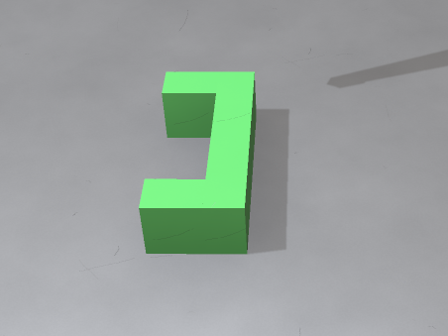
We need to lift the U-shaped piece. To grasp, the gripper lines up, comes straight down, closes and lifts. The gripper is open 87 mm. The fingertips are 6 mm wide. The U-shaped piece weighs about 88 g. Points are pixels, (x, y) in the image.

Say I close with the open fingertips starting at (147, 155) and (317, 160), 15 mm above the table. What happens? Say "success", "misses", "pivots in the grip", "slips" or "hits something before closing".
success
